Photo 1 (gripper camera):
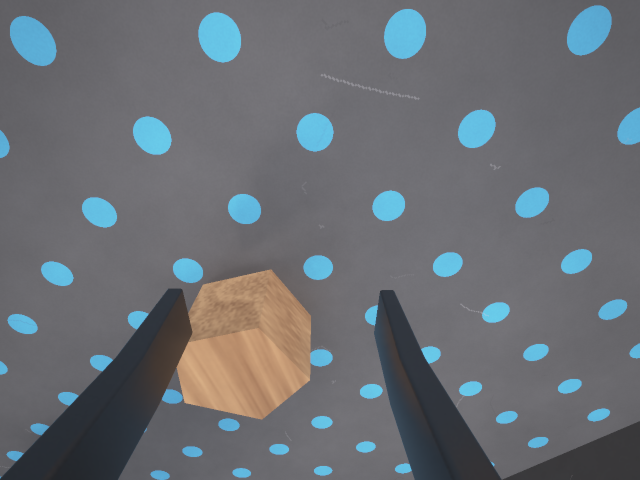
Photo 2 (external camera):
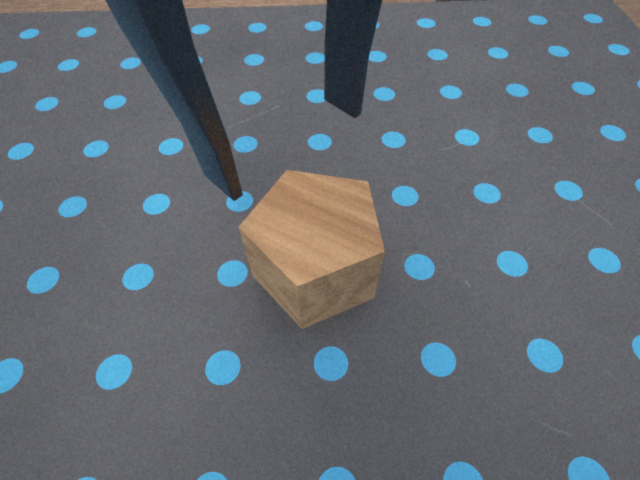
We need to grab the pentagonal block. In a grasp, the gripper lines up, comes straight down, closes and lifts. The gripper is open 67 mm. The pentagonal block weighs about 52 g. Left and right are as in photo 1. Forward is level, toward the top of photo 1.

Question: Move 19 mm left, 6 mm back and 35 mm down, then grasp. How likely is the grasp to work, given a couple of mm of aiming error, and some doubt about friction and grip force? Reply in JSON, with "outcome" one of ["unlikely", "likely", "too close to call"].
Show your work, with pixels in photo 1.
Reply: Open fingertips: [176, 270] and [322, 271]
Their height above the table: 7 mm
Way in: clear.
The fingers overlap it by 32 mm from their tips.
They meet a corner or a slope.
That's too steep for friction to hold.
Answer: {"outcome": "unlikely"}

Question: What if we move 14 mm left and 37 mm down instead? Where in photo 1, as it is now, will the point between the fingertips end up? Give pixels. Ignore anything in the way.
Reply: [260, 257]

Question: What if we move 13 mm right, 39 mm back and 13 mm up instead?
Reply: [320, 415]

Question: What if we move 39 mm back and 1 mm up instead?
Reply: [289, 387]

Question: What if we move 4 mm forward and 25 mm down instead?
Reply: [287, 264]

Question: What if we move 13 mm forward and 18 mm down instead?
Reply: [285, 255]

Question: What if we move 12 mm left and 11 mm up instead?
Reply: [242, 335]

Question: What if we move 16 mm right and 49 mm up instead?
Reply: [335, 463]
